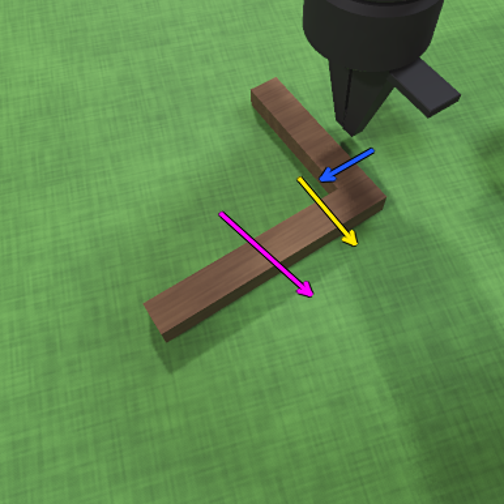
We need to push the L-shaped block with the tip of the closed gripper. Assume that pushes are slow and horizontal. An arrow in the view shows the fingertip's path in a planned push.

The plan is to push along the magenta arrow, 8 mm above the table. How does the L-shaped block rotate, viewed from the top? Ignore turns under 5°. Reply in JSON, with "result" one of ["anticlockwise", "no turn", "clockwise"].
{"result": "anticlockwise"}
